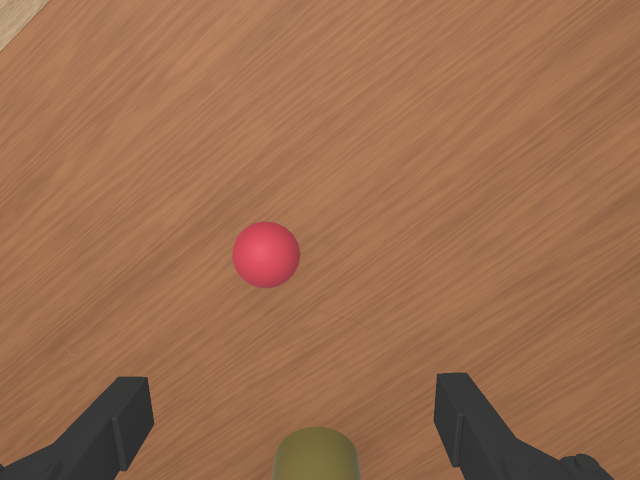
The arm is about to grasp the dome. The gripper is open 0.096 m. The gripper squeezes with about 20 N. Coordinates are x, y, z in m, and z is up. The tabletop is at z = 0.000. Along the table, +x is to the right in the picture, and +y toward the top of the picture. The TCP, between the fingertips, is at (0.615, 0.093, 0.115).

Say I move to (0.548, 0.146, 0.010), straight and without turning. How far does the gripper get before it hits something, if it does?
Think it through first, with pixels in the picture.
Path of the gripper's tip: (293, 398) to (188, 199)
Height above the table: 0.115 m to 0.010 m
Nothing is in the way.
Answer: All the way
